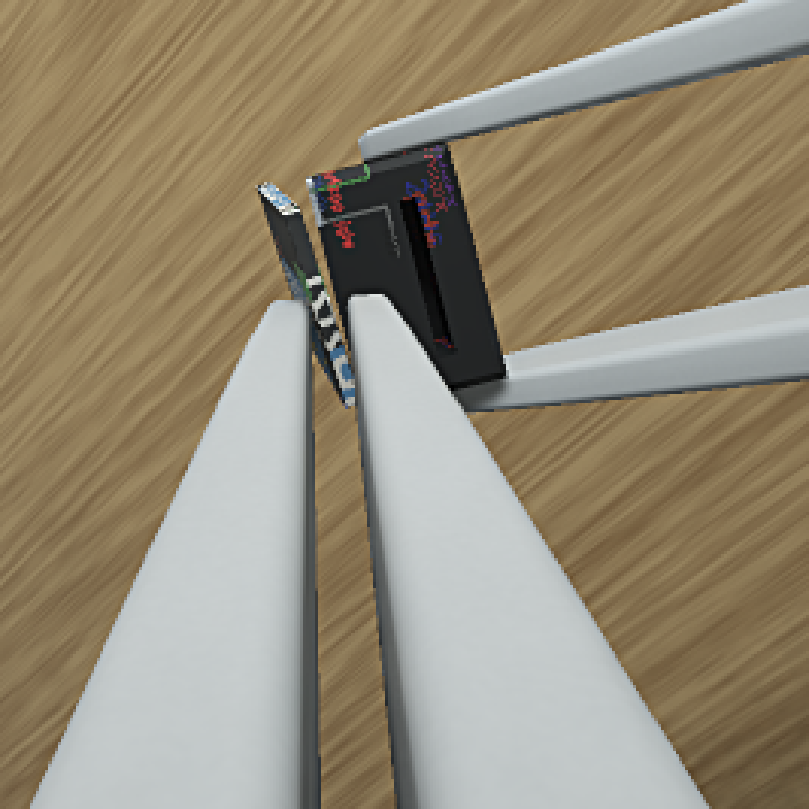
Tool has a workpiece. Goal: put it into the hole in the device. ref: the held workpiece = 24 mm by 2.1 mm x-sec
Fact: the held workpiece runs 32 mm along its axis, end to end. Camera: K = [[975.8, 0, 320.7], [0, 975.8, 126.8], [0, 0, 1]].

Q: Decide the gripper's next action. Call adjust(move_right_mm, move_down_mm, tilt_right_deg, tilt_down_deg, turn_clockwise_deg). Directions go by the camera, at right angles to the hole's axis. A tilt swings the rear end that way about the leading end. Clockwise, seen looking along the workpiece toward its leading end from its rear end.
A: adjust(21.2, 3.2, -9, -4, 4)
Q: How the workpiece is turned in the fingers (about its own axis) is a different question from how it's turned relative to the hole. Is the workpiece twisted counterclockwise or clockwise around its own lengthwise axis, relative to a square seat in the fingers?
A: counterclockwise
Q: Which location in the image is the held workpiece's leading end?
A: (287, 260)
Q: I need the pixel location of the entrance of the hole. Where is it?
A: (427, 277)
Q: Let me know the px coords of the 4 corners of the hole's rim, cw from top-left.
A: (398, 201), (416, 196), (456, 353), (438, 358)
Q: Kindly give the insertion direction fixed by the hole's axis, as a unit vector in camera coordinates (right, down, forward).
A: [0.00, 0.02, 1.00]
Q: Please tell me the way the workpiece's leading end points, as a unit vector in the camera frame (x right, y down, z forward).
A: [-0.16, -0.04, 0.99]
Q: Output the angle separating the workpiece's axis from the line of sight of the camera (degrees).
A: 13°
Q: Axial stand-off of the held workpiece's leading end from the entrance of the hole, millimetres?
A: Unclear when looking along the axis: probably 2 to 18 mm. A look from the side would settle it.
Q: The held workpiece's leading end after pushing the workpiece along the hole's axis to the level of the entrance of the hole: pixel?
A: (288, 256)
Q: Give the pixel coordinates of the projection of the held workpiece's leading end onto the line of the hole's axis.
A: (431, 282)
